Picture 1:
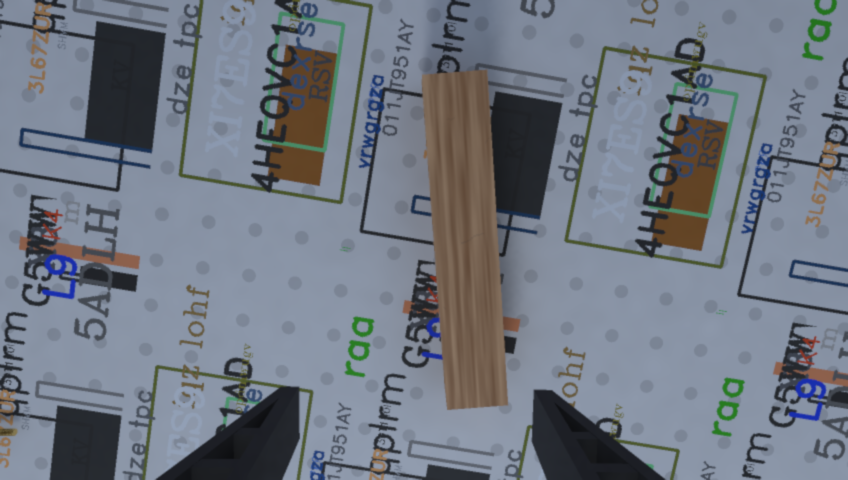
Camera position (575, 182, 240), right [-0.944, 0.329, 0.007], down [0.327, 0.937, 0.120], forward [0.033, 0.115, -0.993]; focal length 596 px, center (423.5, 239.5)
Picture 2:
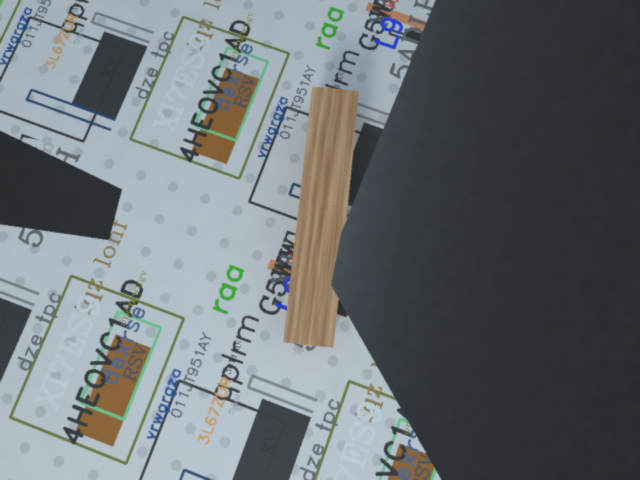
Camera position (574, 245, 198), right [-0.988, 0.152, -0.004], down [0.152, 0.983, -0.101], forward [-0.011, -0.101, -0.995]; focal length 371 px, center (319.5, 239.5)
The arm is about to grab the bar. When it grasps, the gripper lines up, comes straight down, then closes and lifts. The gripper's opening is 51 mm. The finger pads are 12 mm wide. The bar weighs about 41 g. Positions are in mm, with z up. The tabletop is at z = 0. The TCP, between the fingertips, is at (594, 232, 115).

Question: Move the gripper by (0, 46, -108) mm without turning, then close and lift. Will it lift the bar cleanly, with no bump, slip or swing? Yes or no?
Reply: No
